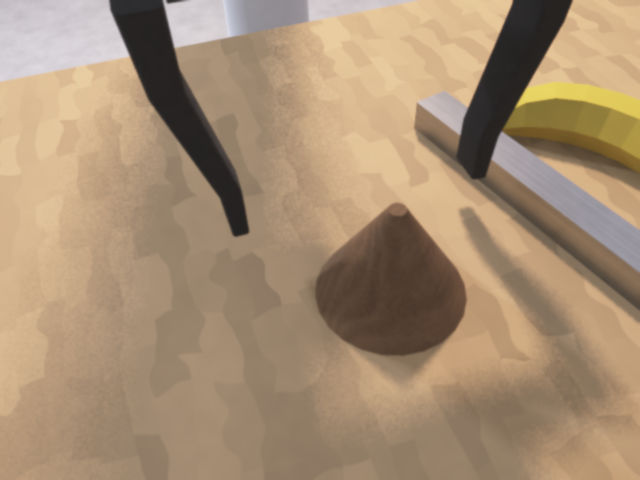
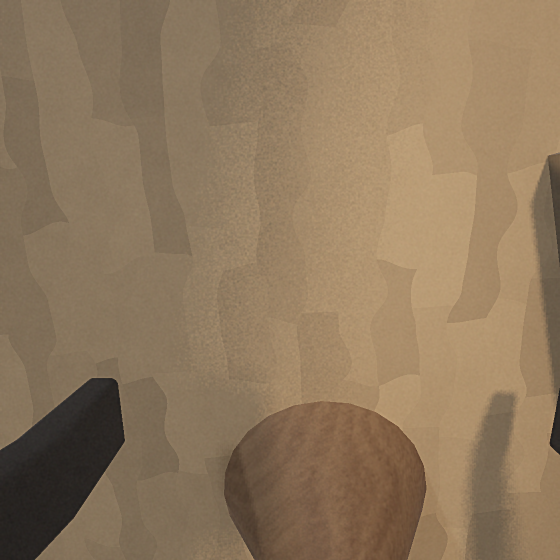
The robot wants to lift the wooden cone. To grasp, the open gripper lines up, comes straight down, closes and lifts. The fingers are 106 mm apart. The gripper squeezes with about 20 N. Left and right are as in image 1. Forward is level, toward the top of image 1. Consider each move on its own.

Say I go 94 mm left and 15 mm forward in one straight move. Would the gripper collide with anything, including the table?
No.

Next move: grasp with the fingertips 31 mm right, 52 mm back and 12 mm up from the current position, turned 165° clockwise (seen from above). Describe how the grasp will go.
A finger catches its edge, and pushes it aside.
